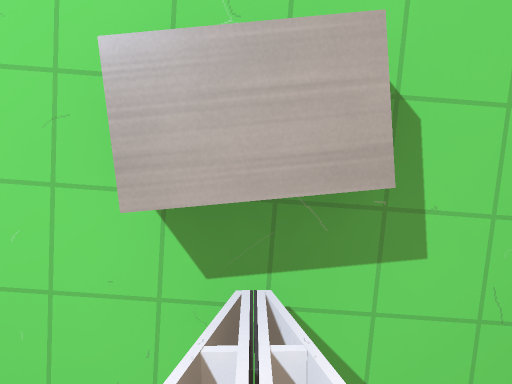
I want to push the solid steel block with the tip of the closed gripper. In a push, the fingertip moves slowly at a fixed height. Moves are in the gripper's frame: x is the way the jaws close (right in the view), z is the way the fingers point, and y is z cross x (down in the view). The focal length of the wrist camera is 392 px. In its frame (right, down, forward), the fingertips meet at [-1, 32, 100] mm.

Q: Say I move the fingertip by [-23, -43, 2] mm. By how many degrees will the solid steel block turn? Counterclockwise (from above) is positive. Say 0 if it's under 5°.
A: -32
